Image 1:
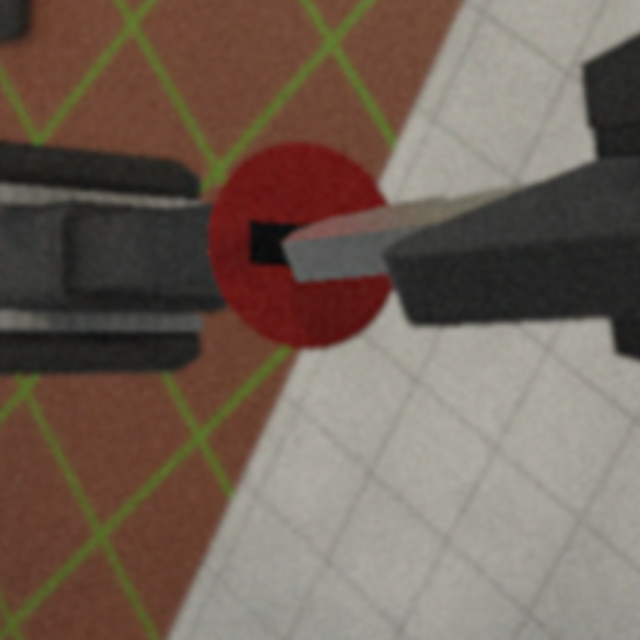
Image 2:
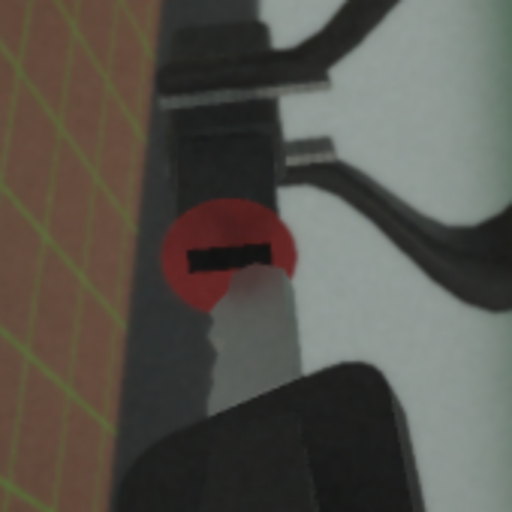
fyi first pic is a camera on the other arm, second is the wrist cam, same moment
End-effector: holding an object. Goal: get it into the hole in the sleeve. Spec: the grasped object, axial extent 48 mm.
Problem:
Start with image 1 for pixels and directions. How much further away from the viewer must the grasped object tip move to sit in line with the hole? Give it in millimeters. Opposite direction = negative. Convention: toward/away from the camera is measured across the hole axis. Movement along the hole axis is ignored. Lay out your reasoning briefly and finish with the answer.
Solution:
Image 1: tip at (319, 243), hole at (310, 246)
Image 2: tip at (249, 277), hole at (229, 257)
Let g be the gap along the axis, d the offset away from image 1's camera, and s the offset downward in image 1
s ≈ -0.2 mm
In image 1 it looks 0.6 mm out along the axis: 0.54 g + 0.84 d = 0.6
In image 2 it looks 2.0 mm across the axis (right is positive): -0.98 d - 0.2 s = 2.0
Solving: g = 4.2 mm, d = -2.0 mm
Final answer: 2.0
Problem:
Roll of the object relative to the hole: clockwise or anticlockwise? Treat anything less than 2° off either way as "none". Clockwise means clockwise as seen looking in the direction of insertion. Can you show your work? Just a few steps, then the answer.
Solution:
Across its tip, its midline runs from (312, 225) to (326, 261)
Matched to the hole, that would run from (319, 224) to (319, 262)
So it's rolled about 22° anticlockwise
Final answer: anticlockwise
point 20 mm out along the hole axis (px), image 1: (498, 231)
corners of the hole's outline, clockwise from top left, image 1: (248, 219), (367, 229), (367, 271), (248, 264)
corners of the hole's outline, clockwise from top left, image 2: (186, 249), (270, 242), (273, 266), (189, 273)
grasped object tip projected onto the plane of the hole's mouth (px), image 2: (248, 255)
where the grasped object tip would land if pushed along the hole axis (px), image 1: (283, 246)
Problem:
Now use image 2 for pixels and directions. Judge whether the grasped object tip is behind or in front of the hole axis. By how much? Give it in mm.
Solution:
in front, 0.2 mm
